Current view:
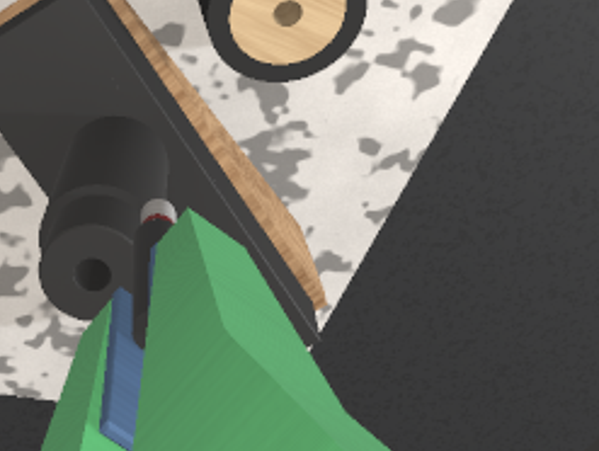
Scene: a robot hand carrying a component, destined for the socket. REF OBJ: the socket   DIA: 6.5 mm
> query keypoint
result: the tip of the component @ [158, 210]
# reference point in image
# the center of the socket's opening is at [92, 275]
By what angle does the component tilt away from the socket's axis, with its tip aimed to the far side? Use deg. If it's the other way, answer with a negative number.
2
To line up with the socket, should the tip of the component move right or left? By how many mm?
9 mm left
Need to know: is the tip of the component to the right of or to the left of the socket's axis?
Right
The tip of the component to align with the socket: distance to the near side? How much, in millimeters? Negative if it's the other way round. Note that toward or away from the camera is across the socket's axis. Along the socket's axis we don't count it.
-16
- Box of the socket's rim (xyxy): [73, 258, 110, 291]
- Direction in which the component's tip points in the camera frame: [0.00, -0.26, 0.97]
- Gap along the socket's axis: 4 mm
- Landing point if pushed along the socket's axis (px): [159, 200]
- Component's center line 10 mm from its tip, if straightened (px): [155, 239]
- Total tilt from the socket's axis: 3 degrees
